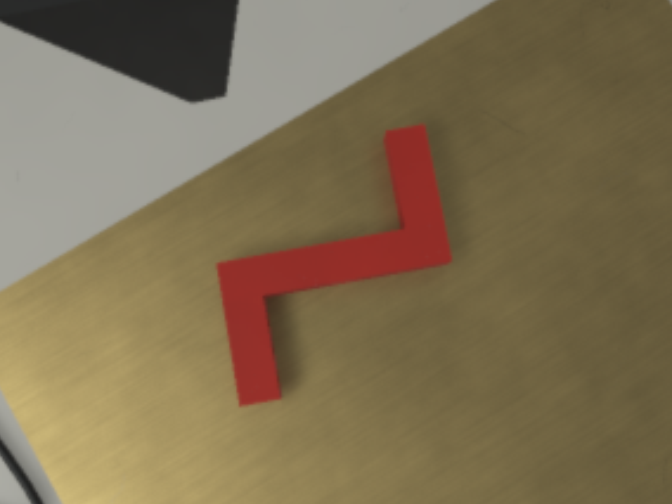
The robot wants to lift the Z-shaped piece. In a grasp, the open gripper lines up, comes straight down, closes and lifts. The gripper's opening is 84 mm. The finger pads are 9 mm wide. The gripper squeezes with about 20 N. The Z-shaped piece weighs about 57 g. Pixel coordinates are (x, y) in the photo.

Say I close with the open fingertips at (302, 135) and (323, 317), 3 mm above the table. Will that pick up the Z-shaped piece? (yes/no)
yes
